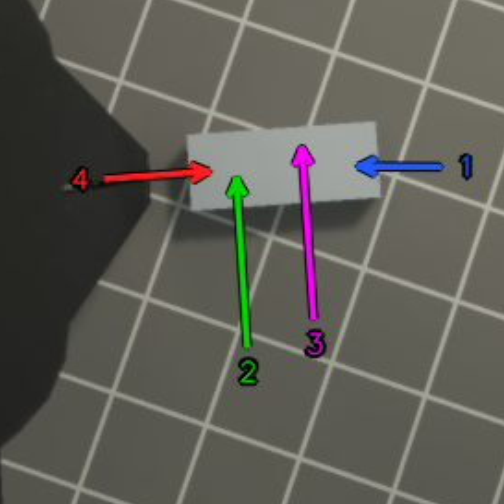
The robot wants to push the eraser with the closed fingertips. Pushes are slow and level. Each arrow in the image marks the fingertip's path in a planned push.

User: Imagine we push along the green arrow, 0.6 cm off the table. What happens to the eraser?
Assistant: It slides, and turns clockwise by about 25° (seen from above).
